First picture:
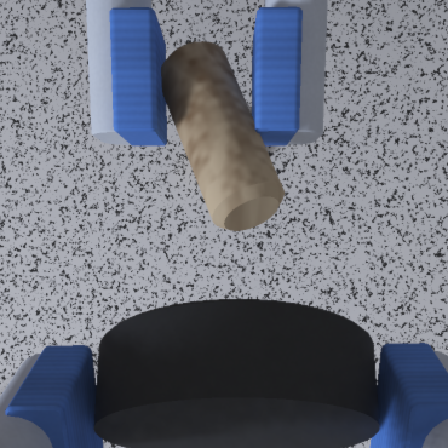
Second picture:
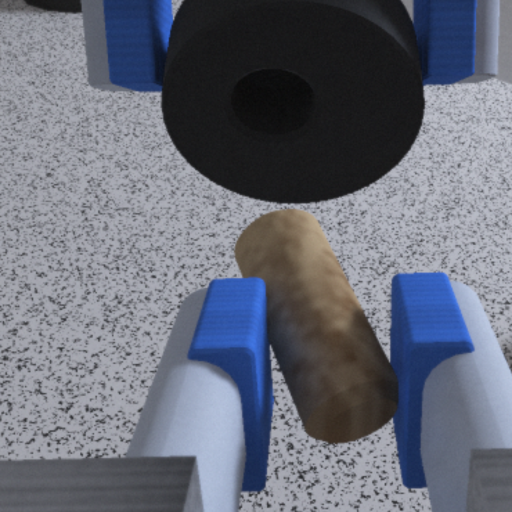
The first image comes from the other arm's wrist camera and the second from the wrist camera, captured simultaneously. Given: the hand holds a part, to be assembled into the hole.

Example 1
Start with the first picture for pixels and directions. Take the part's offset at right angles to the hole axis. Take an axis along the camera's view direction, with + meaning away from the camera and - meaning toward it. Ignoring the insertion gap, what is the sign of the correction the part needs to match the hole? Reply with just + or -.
-

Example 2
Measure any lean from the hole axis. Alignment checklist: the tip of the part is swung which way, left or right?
right

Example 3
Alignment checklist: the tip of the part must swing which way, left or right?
left

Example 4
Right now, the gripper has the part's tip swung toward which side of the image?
Right

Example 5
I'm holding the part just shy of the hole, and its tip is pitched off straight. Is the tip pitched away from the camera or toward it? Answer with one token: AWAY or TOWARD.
AWAY

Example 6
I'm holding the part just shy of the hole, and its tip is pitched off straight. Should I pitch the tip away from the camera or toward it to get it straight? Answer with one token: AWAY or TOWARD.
TOWARD

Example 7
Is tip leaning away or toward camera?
away
